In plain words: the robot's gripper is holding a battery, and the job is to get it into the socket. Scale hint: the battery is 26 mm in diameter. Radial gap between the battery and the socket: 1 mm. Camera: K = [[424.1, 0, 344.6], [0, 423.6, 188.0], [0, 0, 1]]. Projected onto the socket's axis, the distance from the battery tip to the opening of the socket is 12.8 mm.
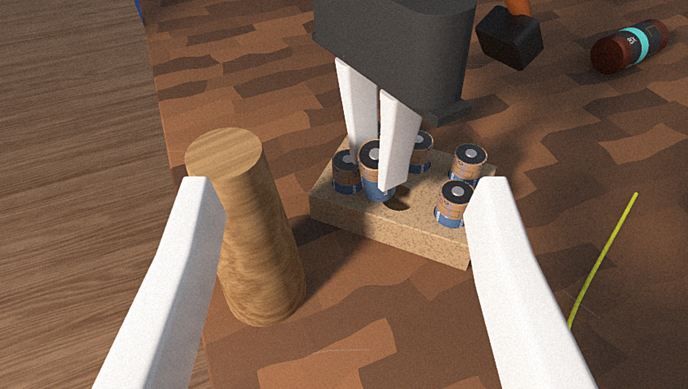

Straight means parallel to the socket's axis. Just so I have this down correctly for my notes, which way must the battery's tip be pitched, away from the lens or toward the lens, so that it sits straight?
Toward
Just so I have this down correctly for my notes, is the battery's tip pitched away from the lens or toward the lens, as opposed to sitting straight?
Away
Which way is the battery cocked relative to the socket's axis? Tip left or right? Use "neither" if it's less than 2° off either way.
Right
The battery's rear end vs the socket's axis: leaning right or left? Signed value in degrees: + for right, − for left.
-3.6
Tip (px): (379, 187)
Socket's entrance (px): (398, 197)
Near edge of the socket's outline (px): (397, 210)
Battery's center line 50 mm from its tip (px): (376, 154)
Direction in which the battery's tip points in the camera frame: [0.12, 0.45, 0.88]
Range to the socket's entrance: 34.7 cm
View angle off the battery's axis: 27.1°
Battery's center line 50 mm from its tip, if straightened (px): (382, 139)
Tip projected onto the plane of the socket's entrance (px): (378, 197)
